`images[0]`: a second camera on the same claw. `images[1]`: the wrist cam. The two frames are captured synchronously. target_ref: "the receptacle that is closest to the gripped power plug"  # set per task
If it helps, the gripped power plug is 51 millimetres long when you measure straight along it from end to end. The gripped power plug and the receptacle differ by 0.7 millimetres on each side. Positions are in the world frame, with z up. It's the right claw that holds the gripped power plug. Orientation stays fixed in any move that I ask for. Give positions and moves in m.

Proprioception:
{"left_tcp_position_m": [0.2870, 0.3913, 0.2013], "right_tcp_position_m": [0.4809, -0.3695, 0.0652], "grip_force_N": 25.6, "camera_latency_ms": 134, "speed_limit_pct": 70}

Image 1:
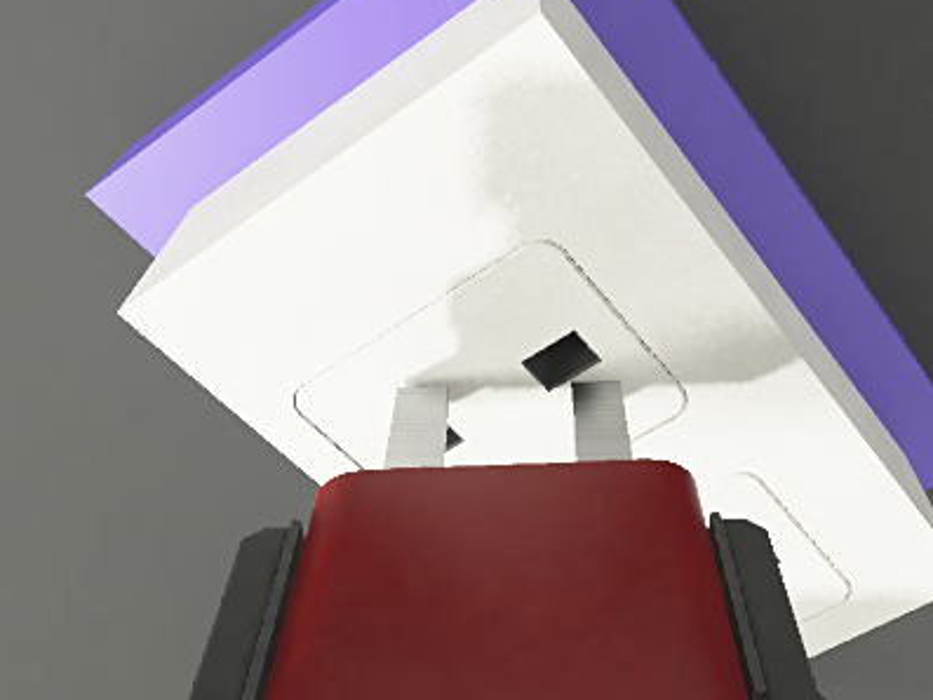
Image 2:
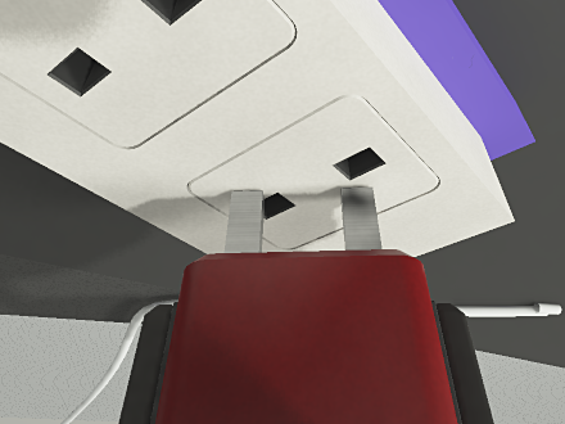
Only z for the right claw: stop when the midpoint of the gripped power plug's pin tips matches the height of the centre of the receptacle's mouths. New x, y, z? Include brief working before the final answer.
Now at [0.4809, -0.3695, 0.0652]
Move by [0.0000, 0.0000, -0.0003]
x: 0.4809 + 0.0000 = 0.4809
y: -0.3695 + 0.0000 = -0.3695
z: 0.0652 - 0.0003 = 0.0649
Final answer: [0.4809, -0.3695, 0.0649]
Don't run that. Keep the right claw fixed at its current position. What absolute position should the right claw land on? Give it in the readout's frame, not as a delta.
[0.4809, -0.3695, 0.0652]
